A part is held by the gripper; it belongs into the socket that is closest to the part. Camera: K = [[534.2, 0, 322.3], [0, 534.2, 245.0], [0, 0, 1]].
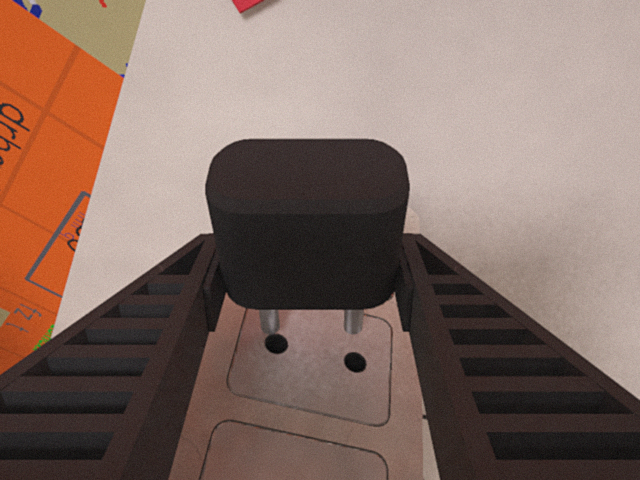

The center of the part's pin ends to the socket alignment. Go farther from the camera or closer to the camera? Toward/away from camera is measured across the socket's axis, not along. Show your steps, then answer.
Tip at (311, 327), socket at (316, 353)
Gap along the axis ≈ 4.5 mm
Pushed straight in, it lands at (307, 338)
Its miss has a component of 10.1 px farther from the camera
Scale that way ≈ 3.57 px/mm
Offset = 10.1 / 3.57 = 2.8 mm
Final answer: closer
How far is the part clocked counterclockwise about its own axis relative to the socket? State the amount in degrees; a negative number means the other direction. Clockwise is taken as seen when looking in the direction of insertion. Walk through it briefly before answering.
Across its tip, its midline runs from (261, 327) to (361, 327)
Matched to the socket, that would run from (262, 323) to (361, 332)
So it's rolled about 7° counterclockwise
Final answer: 7
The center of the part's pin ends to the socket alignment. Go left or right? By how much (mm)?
right, 3.1 mm
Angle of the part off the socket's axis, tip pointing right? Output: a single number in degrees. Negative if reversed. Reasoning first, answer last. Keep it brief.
Tip at (311, 327)
30 mm back along its center line: (309, 236)
If it were straight, that would be at (345, 240)
The difference has a component of 34.9 px left
At about 5.24 px/mm, that's 34.9 / 5.24 = 6.7 mm
Its back end leans asin(6.7 / 30) = 13° that way, so its tip points right
Final answer: 13
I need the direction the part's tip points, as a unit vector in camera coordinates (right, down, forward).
[0.00, 0.69, 0.72]
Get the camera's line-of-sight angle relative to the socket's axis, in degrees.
34°
